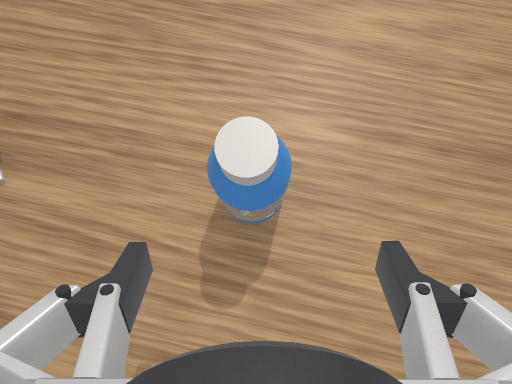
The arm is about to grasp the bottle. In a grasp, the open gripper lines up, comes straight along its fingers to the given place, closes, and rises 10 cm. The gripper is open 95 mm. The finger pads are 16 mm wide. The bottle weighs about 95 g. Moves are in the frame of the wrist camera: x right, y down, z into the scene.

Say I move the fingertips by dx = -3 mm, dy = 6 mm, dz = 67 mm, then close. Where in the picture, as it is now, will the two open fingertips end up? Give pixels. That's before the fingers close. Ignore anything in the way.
(177, 247) and (334, 246)

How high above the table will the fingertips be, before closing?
34 mm

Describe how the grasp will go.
The fingers miss it, and close on air.

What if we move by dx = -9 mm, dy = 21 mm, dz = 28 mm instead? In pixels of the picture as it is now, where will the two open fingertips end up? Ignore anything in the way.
(148, 288) and (340, 288)

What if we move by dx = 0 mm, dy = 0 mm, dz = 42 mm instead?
(173, 242) and (350, 241)

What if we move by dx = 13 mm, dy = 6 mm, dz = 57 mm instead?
(202, 248) and (366, 248)

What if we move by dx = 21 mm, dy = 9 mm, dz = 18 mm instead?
(205, 268) and (409, 267)

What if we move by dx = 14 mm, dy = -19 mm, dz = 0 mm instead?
(183, 210) and (412, 208)

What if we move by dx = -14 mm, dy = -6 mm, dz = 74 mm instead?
(162, 225) and (313, 224)

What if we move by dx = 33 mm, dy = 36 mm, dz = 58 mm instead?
(236, 299) and (400, 299)

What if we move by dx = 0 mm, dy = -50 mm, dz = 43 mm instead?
(173, 150) and (350, 148)
